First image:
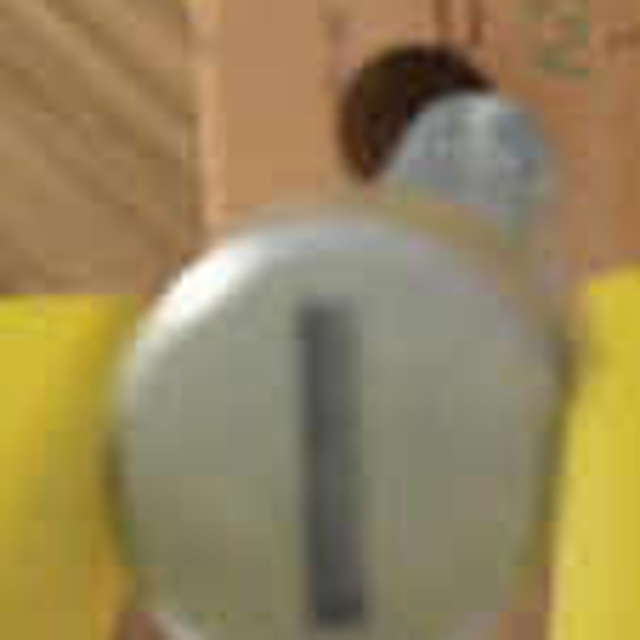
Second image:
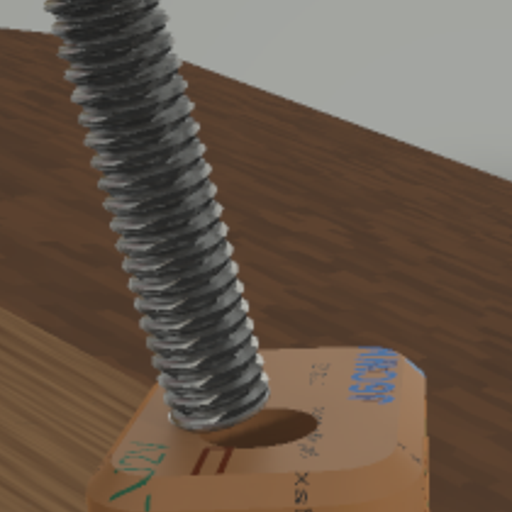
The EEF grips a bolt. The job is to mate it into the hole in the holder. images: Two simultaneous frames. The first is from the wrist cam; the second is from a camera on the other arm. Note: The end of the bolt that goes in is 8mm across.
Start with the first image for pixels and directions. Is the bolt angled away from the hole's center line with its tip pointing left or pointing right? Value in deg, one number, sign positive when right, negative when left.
-9

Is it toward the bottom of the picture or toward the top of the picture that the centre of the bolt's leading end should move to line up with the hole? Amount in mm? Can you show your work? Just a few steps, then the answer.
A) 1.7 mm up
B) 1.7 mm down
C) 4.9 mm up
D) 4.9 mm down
Tip at [477, 171], hole at [421, 128]
Gap along the axis ≈ 1.0 mm
Pushed straight in, it lands at [481, 164]
Its miss has a component of 33.1 px toward the bottom of the picture
Scale that way ≈ 19.24 px/mm
Offset = 33.1 / 19.24 = 1.7 mm
Final answer: A

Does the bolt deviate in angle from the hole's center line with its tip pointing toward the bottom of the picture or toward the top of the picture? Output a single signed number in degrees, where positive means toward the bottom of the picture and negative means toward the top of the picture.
11

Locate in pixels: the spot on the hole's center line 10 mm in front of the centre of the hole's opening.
[367, 202]

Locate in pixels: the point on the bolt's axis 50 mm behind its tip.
[352, 425]

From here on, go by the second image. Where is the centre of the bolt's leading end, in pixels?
[221, 407]

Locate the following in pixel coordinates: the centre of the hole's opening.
[258, 427]

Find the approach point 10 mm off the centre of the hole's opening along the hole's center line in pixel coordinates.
[251, 298]

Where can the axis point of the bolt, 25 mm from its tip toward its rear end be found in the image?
[131, 96]

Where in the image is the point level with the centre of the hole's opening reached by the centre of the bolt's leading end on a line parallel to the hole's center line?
[222, 420]

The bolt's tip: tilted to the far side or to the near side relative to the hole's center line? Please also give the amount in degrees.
Far side, 9 deg
